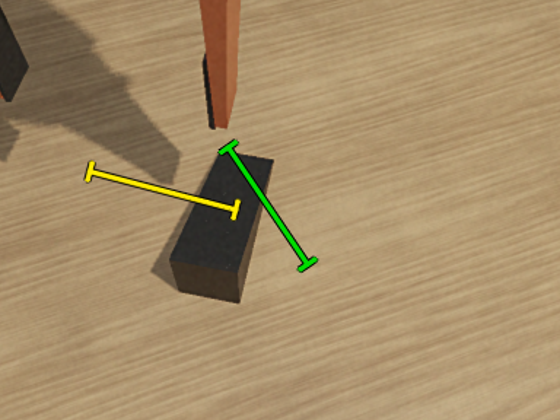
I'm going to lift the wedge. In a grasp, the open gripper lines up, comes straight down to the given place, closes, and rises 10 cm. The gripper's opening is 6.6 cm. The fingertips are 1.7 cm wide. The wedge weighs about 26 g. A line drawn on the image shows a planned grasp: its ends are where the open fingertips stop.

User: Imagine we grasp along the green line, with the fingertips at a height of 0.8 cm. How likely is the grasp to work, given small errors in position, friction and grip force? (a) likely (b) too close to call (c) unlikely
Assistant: c
